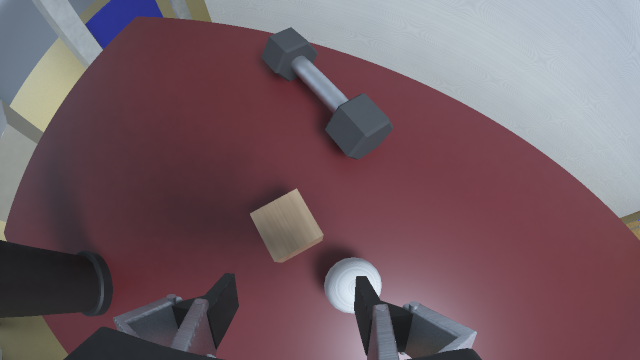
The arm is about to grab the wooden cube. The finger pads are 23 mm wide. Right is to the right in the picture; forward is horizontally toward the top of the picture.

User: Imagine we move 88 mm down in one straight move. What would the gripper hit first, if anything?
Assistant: The ball

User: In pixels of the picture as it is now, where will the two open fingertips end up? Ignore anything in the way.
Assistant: [265, 282] and [340, 283]

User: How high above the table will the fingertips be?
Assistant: 27 mm
